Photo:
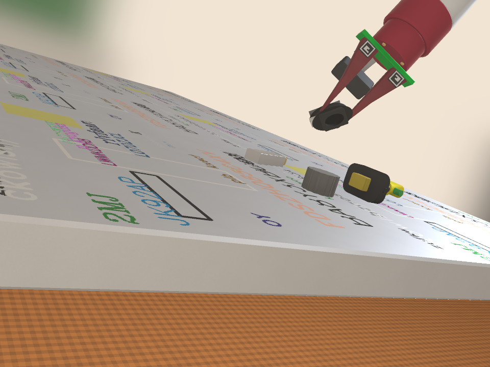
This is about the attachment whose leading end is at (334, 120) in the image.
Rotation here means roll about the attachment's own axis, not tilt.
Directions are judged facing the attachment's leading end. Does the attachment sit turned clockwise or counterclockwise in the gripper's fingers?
Clockwise
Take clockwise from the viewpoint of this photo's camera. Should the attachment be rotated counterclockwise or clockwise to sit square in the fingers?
Counterclockwise
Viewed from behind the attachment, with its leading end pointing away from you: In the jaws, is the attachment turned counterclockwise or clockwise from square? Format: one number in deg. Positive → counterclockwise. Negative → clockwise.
26
